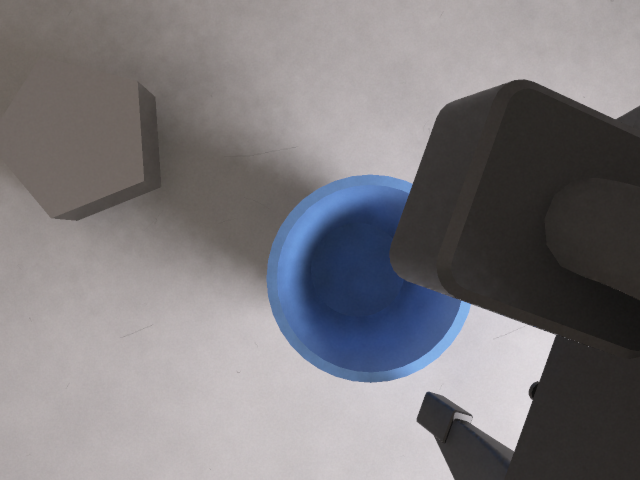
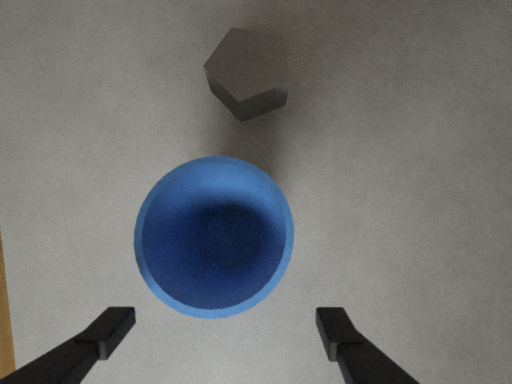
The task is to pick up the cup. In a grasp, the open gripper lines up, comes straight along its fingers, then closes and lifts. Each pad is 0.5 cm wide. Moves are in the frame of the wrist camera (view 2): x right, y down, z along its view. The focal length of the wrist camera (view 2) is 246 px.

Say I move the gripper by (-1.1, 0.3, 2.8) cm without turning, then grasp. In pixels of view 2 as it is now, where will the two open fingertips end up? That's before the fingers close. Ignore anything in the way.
(141, 293) and (280, 293)

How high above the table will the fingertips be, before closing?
5.8 cm

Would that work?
No.

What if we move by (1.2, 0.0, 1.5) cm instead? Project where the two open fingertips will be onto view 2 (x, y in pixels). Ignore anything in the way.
(178, 298) and (334, 299)

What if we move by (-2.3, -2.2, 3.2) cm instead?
(121, 242) and (255, 242)
